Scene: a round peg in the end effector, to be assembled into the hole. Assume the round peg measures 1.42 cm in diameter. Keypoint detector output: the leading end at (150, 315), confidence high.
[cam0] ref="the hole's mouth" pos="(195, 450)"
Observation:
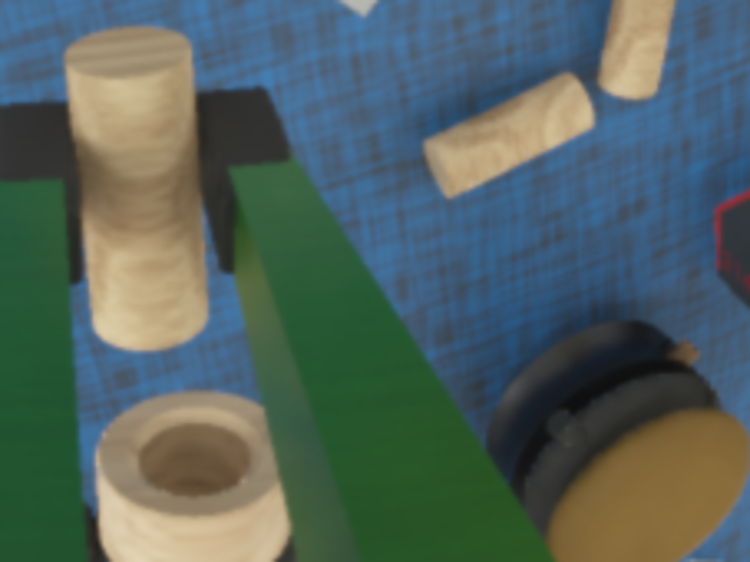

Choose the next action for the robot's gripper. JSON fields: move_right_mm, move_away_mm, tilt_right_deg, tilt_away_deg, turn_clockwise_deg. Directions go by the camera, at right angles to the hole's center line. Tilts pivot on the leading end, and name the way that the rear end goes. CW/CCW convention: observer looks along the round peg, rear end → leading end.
{"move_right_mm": 5.5, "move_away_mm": 1.4, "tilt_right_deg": 2, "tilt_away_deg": -1, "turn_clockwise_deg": 0}
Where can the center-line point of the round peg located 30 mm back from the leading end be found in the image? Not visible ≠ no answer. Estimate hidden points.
(132, 101)
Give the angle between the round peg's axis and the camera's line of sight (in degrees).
54 degrees
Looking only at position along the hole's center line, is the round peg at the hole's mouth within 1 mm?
No
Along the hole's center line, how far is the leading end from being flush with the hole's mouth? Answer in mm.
24 mm
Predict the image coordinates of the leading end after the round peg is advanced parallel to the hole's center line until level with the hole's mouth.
(154, 458)
